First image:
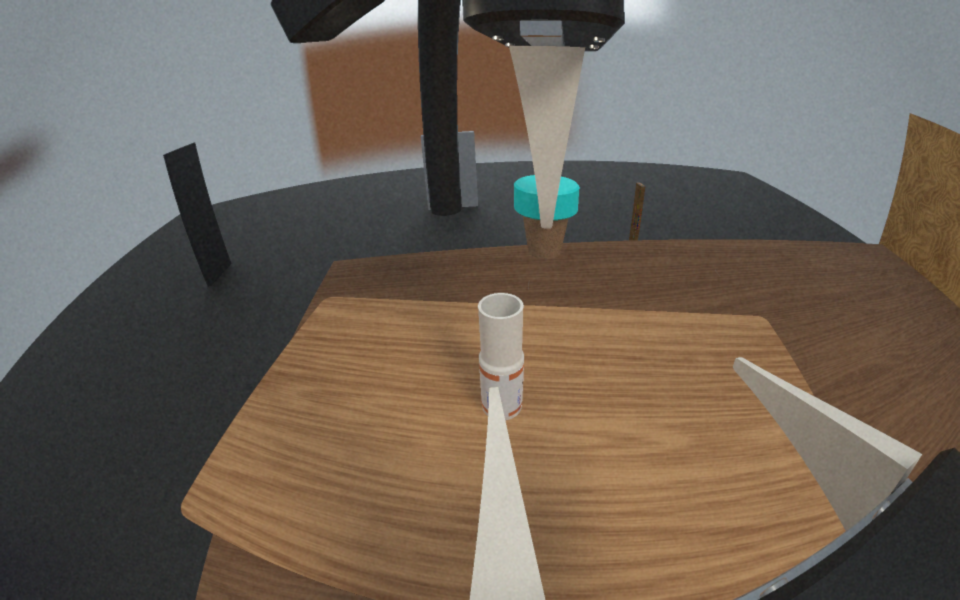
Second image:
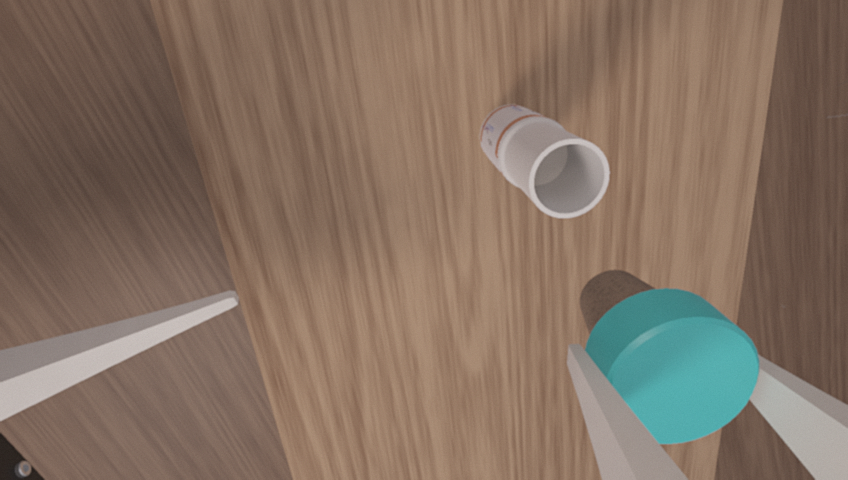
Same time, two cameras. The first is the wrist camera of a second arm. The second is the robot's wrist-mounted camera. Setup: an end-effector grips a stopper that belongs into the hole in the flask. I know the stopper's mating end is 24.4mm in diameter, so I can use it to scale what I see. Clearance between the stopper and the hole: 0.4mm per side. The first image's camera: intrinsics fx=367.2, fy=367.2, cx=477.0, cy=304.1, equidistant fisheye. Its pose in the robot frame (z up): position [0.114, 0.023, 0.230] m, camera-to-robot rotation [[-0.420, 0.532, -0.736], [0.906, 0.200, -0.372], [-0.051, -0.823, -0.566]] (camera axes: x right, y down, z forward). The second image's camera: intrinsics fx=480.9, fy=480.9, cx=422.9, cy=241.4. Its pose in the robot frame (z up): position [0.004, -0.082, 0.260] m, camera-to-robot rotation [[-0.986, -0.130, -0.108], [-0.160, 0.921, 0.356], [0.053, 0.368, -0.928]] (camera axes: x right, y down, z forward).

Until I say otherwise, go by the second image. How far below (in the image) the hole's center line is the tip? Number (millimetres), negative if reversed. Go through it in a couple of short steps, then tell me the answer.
Tip at [610, 297], hole at [569, 179]
Gap along the axis ≈ 39.5 mm
Pushed straight in, it lands at [566, 247]
Its miss has a component of 68.0 px down in the image
Scale that way ≈ 2.64 px/mm
Offset = 68.0 / 2.64 = 25.8 mm
=> 25.8
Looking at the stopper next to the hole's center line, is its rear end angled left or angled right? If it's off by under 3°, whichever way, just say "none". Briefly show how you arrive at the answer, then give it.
Tip at [610, 297]
30 mm back along its center line: [660, 358]
If it were straight, that would be at [662, 357]
The difference has a component of 2.4 px left
At about 4.09 px/mm, that's 2.4 / 4.09 = 0.6 mm
Its rear end leans asin(0.6 / 30) = 1° that way, so its tip points right
=> none
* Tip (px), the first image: [544, 251]
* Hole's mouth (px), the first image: [500, 305]
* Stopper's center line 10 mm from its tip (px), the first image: [545, 235]
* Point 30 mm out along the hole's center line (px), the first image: [499, 263]
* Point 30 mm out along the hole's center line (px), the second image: [603, 205]
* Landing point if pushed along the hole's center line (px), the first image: [541, 308]
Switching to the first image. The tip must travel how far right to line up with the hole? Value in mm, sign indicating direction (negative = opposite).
-25.7
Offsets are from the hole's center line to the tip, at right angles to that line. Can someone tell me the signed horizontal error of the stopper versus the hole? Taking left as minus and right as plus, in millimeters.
+25.7 mm
